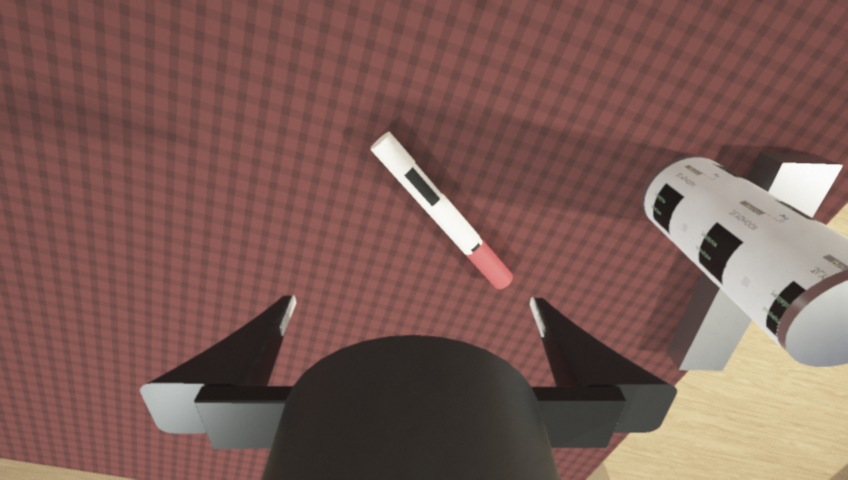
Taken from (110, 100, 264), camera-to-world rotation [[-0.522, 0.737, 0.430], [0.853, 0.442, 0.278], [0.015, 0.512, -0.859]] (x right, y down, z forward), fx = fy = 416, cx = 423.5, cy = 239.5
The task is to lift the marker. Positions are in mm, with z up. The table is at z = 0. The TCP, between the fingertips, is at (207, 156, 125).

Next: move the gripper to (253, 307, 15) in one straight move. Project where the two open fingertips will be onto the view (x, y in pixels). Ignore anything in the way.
(484, 326) and (608, 327)

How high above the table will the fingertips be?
15 mm

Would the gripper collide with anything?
No.

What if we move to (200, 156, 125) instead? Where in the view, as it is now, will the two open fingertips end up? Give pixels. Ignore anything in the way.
(302, 286) and (542, 288)

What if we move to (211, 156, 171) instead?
(256, 394) and (556, 394)

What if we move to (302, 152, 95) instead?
(236, 374) and (409, 374)

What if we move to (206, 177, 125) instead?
(340, 316) and (568, 317)
